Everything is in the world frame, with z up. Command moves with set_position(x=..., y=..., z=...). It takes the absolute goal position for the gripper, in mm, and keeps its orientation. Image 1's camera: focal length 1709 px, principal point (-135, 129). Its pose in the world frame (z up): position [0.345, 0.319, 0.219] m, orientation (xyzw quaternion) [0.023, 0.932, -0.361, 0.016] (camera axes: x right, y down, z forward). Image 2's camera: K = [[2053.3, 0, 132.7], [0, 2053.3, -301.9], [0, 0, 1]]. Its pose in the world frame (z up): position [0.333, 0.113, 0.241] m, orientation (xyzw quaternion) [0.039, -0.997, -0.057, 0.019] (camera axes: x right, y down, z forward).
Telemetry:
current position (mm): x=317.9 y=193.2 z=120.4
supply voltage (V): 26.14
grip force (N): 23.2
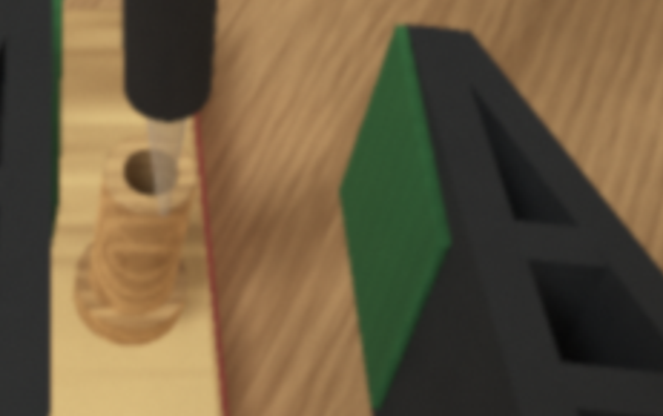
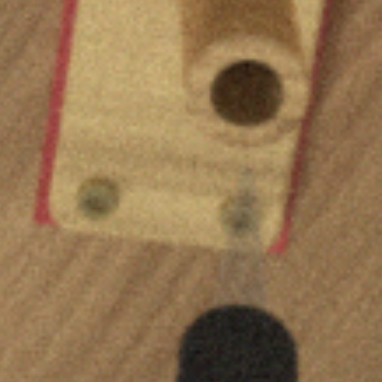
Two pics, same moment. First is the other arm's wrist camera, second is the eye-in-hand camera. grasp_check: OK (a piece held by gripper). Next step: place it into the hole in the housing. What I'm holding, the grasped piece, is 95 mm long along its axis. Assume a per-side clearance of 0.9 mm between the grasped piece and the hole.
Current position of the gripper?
x=317.9 y=193.2 z=120.4
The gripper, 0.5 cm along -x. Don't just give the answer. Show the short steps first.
Now at x=317.9 y=193.2 z=120.4
Move by x=-5.0 y=0.0 z=0.0
x: 317.9 - 5.0 = 312.9
y: 193.2 + 0.0 = 193.2
z: 120.4 + 0.0 = 120.4
So: set_position(x=312.9, y=193.2, z=120.4)
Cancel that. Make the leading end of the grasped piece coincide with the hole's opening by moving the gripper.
set_position(x=318.5, y=185.8, z=120.1)
